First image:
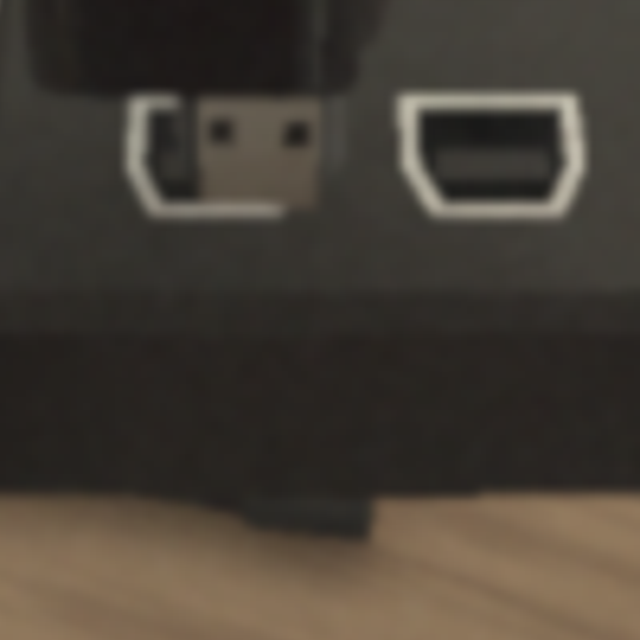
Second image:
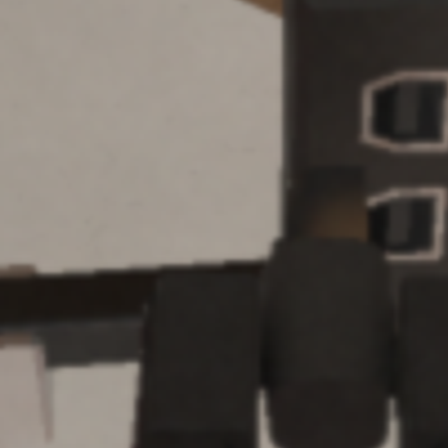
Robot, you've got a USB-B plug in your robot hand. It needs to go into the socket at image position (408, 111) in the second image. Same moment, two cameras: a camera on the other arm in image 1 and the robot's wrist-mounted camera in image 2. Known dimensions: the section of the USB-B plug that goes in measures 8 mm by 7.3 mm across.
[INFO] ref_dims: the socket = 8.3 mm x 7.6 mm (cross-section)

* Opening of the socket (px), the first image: (217, 155)
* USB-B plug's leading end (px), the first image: (260, 152)
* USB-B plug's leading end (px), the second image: (325, 195)
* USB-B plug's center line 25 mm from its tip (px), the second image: (328, 385)
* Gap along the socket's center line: 9.5 mm
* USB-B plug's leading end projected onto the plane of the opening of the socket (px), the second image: (316, 135)
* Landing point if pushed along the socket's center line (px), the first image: (262, 280)
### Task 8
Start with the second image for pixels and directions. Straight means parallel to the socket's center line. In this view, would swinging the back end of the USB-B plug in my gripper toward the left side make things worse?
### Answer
Yes
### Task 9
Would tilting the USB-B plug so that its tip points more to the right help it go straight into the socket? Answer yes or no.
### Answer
no
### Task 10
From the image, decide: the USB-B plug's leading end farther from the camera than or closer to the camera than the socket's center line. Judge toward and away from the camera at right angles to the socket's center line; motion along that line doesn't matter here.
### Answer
Farther
